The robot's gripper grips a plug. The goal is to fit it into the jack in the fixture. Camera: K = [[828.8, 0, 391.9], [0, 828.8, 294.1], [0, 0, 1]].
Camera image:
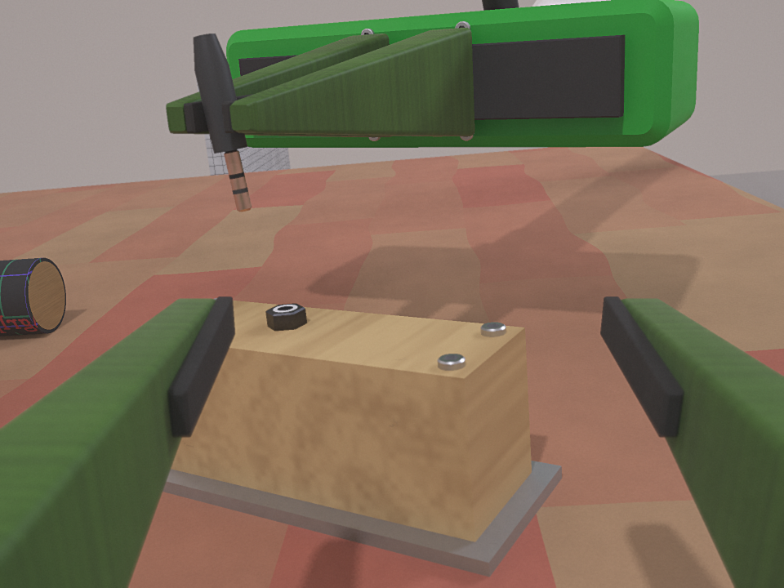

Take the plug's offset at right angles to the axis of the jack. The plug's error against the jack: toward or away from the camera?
Toward
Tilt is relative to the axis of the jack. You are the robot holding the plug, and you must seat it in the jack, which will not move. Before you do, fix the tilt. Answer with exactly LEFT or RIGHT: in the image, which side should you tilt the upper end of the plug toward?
RIGHT
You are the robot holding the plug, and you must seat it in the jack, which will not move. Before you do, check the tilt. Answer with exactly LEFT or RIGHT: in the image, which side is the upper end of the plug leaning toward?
LEFT
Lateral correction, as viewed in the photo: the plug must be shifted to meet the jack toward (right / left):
Right
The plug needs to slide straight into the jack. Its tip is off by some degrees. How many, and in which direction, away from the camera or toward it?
4 degrees, toward the camera.
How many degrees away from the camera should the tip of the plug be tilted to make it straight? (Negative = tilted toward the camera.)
4°
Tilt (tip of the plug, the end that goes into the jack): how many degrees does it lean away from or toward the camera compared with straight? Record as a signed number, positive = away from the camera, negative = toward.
-4°
